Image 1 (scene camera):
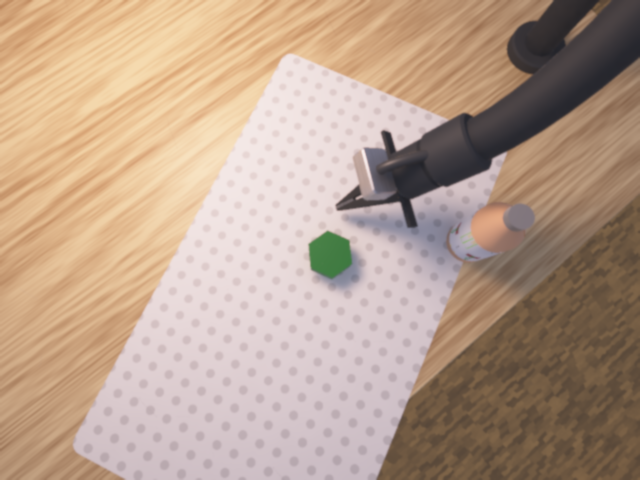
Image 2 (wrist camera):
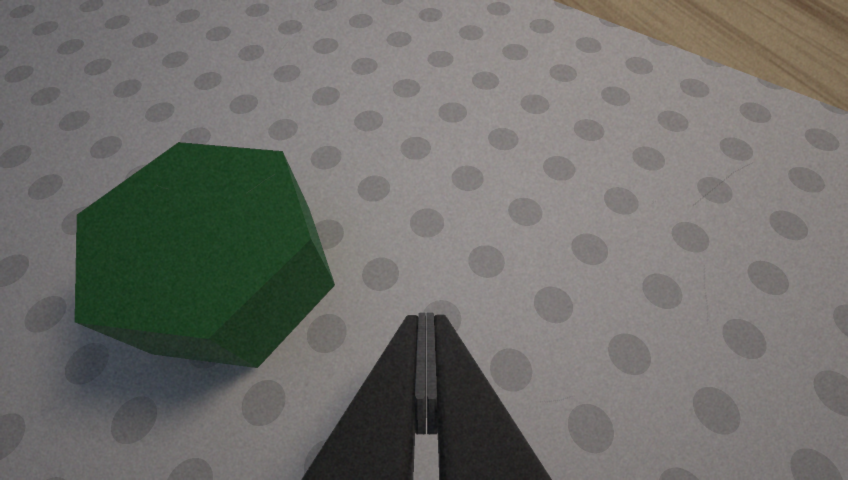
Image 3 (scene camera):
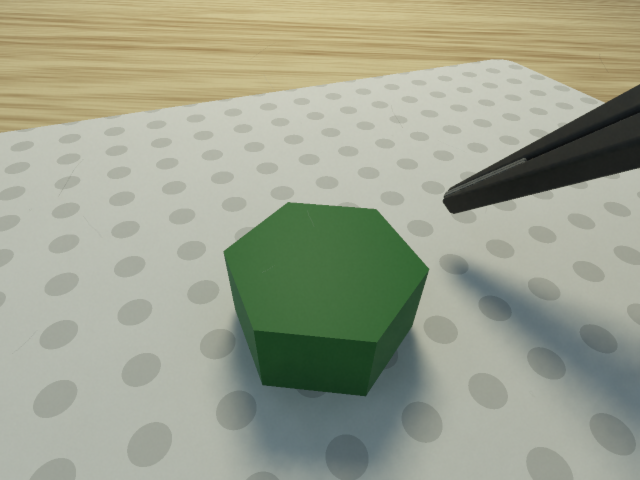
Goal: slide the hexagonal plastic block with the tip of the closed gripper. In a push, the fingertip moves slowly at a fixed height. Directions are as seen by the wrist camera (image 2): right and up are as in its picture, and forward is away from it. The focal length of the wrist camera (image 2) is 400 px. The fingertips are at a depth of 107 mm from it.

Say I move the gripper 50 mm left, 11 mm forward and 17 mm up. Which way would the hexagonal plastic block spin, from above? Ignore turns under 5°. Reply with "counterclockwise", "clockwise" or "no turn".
no turn

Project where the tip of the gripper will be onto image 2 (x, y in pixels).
(256, 260)

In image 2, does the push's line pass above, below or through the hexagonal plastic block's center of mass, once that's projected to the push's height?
Through it

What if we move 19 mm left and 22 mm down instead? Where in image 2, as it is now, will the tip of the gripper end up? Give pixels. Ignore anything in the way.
(356, 410)
